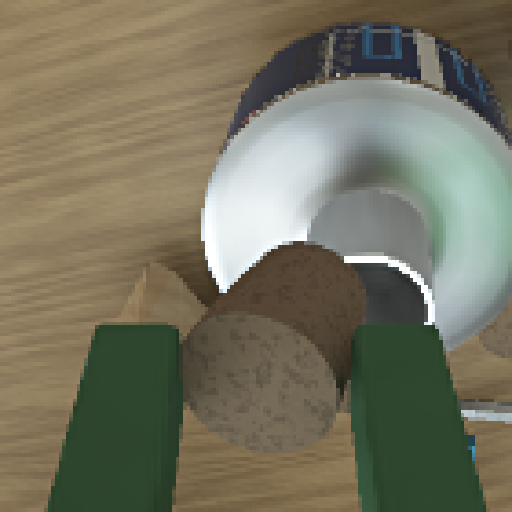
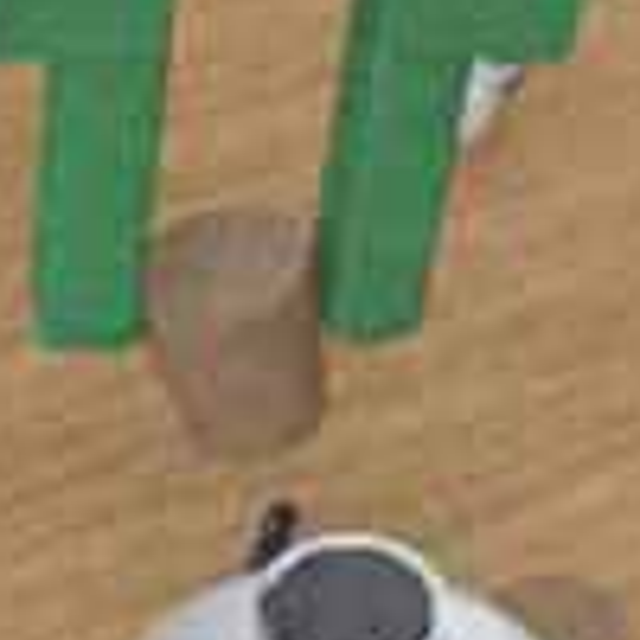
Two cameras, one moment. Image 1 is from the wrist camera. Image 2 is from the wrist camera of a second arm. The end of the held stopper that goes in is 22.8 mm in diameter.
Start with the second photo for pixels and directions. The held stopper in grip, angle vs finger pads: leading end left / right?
Right
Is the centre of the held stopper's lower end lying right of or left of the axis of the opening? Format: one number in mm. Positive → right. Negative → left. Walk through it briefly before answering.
Leading end at x=256, y=410, opening at x=351, y=607
Gap along the axis ≈ 21.9 mm
Pushed straight in, it lands at x=254, y=524
Its miss has a component of 100.1 px left
Scale that way ≈ 7.2 px/mm
Offset = 100.1 / 7.2 = 13.9 mm
Answer: -13.9
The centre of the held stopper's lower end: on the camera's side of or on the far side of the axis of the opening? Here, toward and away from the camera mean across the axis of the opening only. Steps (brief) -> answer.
The second photo: leading end at x=256, y=410, opening at x=351, y=607
The first photo: leading end at x=307, y=296, opening at x=366, y=313
Let g be the gap along the axis, d the offset away from the second photo's camera, and s the offset to the right in the second photo
s ≈ -13.9 mm
In the second photo it looks 25.1 mm out along the axis: 0.66 g + 0.75 d + 0.03 s = 25.1
In the first photo it looks -2.7 mm out along the axis: 0.55 g - 0.8 d + 0.22 s = -2.7
Solving: g = 22.0 mm, d = 14.7 mm
Answer: Far side
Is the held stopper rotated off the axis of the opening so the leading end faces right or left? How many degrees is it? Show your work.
Leading end at x=256, y=410
20 mm back along its center line: x=225, y=302
If it were straight, that would be at x=258, y=298
The difference has a component of 32.6 px left
At about 7.67 px/mm, that's 32.6 / 7.67 = 4.3 mm
Its rear end leans asin(4.3 / 20) = 12° that way, so its leading end points right
Answer: 12° right
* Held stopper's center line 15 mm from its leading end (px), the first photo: x=279, y=345
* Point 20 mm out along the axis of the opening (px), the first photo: x=364, y=376
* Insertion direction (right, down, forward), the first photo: [0.11, -0.37, 0.92]
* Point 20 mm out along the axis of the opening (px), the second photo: x=357, y=503
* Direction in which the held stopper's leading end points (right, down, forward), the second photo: [0.19, 0.80, 0.57]
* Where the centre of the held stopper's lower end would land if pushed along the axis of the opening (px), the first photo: x=315, y=232
